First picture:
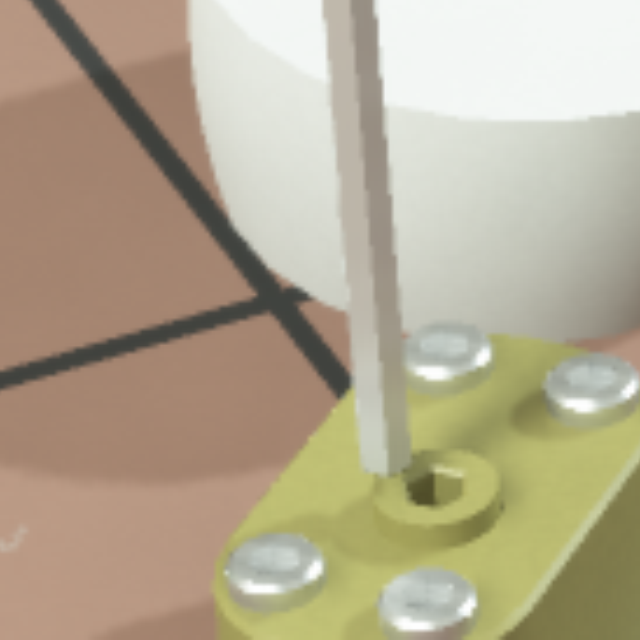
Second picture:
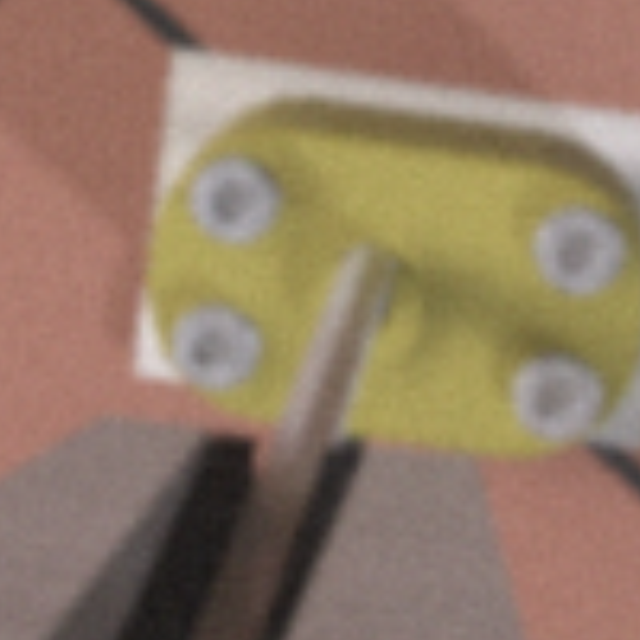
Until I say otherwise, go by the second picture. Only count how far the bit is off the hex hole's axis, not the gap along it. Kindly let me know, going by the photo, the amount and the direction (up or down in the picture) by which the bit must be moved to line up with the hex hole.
Down, 3.3 mm
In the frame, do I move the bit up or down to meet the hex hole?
down
